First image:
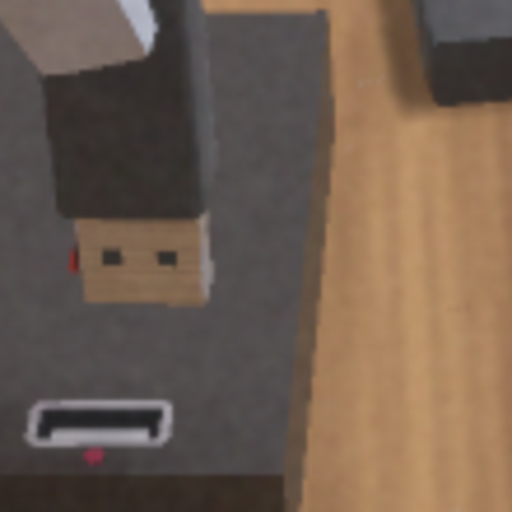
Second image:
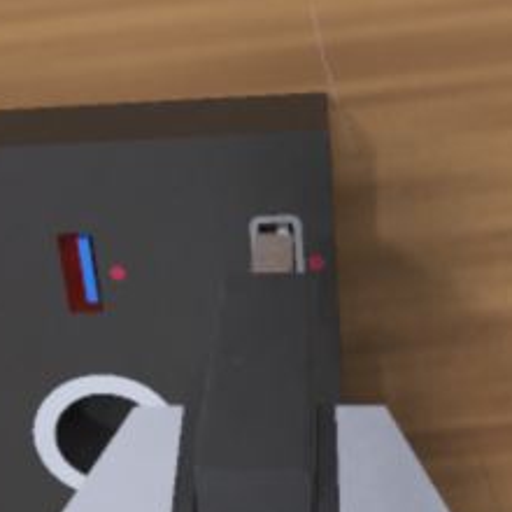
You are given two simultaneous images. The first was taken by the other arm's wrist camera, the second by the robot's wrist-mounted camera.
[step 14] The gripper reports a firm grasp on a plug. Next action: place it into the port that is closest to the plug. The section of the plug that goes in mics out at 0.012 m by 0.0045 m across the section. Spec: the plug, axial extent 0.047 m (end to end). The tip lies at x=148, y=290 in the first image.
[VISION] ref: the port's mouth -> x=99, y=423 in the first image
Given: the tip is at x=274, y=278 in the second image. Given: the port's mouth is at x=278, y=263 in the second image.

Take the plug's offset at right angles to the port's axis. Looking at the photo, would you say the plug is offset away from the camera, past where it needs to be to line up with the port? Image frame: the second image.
No
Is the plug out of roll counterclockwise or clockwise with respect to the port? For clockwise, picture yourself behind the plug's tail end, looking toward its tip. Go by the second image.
Clockwise
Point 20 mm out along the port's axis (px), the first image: x=81, y=264
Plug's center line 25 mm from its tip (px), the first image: x=126, y=77
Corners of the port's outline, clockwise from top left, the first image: x=41, y=408, x=163, y=407, x=159, y=439, x=35, y=440
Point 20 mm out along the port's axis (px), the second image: x=273, y=336
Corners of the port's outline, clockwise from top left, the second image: x=256, y=223, x=293, y=221, x=299, y=303, x=263, y=304
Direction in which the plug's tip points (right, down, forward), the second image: [0.01, -0.45, 0.89]
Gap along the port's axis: 17.1 mm
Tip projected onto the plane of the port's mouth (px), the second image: x=279, y=221
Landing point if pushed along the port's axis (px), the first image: x=162, y=426
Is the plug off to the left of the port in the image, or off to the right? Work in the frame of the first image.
It's off to the right.
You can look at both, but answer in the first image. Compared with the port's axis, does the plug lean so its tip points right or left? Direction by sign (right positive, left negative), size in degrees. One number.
0
